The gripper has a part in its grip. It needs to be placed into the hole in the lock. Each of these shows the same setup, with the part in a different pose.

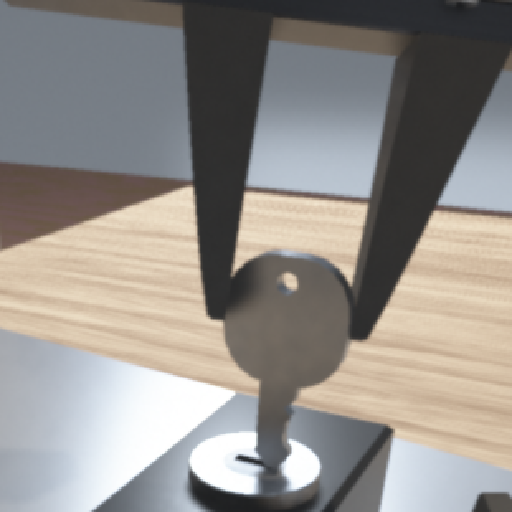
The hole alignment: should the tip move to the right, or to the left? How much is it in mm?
Left, 4.0 mm

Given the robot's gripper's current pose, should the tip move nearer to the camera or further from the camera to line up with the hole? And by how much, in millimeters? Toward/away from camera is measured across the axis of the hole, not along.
Further, 1.7 mm

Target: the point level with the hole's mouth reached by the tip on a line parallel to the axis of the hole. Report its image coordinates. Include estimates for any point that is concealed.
(273, 466)

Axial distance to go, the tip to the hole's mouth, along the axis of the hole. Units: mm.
0.4 mm

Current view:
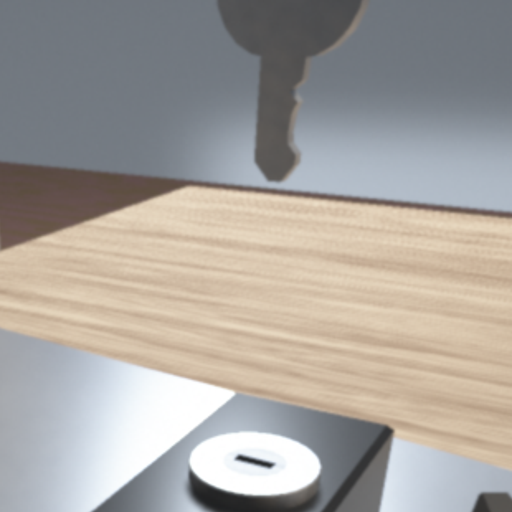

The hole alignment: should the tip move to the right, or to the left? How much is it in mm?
0.0 mm

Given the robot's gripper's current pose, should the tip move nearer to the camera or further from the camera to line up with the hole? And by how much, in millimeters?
0.0 mm

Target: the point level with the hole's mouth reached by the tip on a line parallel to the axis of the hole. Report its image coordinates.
(254, 461)

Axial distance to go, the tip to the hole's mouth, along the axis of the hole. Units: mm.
55.9 mm

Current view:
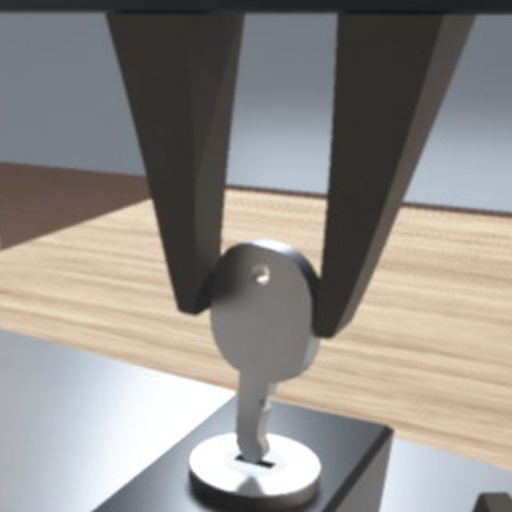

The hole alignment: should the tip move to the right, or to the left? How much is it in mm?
Right, 0.5 mm

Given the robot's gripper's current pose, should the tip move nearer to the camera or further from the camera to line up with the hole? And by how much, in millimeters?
Further, 4.0 mm

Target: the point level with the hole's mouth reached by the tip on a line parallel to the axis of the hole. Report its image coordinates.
(251, 470)

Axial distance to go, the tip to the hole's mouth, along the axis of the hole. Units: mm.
2.5 mm

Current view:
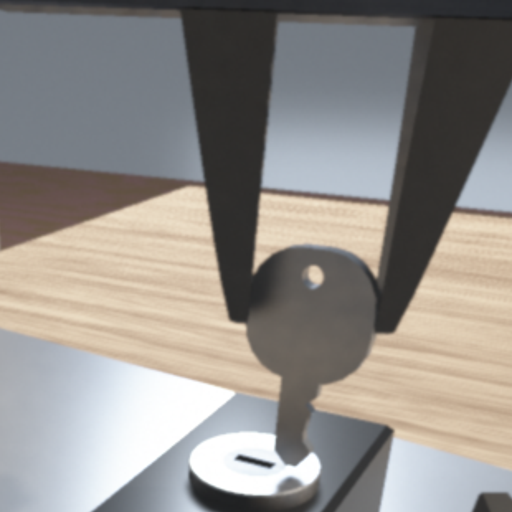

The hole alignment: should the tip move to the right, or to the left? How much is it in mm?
Left, 7.9 mm

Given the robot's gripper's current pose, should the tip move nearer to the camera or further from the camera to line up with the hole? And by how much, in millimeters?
Further, 3.2 mm

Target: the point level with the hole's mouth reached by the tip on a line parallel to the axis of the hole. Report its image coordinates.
(291, 471)

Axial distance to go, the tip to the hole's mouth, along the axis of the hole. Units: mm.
1.7 mm

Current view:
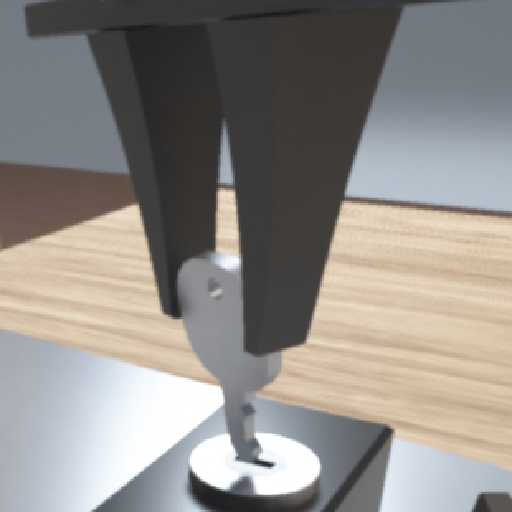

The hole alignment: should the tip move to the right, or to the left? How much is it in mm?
Right, 1.3 mm

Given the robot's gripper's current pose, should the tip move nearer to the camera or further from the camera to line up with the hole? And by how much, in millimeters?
Further, 3.7 mm

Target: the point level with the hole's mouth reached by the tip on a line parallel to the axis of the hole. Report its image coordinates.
(247, 469)

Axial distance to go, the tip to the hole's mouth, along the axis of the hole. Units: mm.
2.4 mm

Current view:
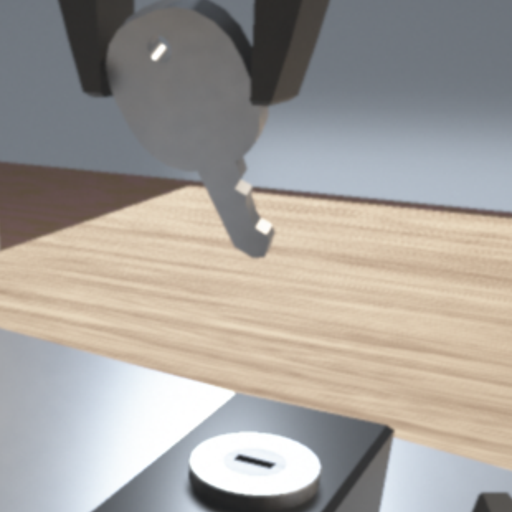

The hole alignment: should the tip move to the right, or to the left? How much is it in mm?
Right, 1.7 mm

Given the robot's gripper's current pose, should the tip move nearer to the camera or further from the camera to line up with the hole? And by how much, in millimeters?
Further, 2.2 mm

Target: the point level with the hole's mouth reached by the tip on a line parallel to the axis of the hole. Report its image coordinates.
(246, 466)

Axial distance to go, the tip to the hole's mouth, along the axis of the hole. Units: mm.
43.9 mm

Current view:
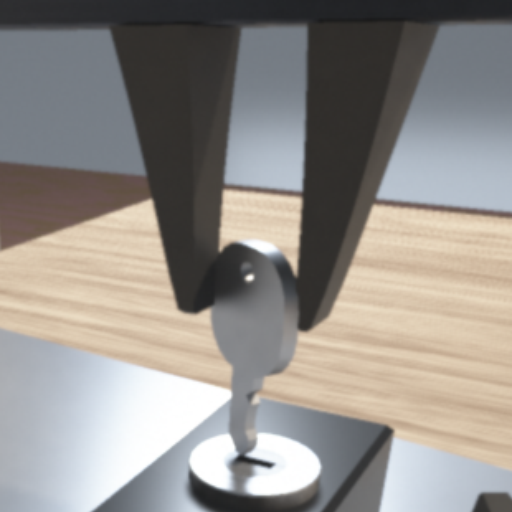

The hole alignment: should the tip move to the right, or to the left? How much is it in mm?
Right, 2.6 mm

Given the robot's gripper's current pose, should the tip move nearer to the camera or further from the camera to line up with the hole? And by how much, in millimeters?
Nearer, 2.7 mm

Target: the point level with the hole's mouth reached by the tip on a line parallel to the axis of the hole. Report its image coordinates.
(242, 455)

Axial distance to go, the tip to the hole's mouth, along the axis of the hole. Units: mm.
0.8 mm

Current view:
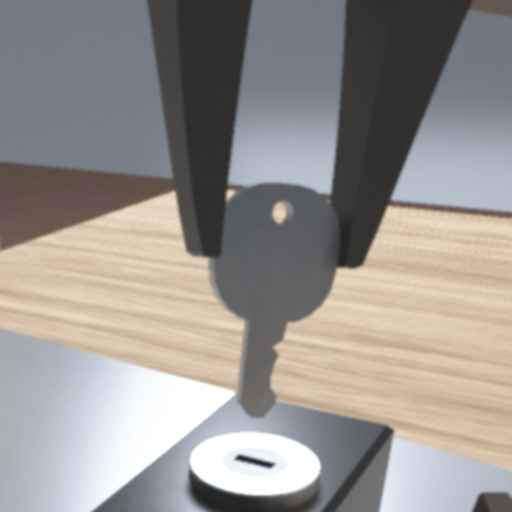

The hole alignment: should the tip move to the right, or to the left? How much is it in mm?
Right, 0.6 mm

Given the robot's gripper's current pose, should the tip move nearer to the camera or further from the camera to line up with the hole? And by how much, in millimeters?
Further, 3.0 mm

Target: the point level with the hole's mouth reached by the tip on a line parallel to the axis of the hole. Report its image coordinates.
(251, 468)

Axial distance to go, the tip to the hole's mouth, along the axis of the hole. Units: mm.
11.9 mm
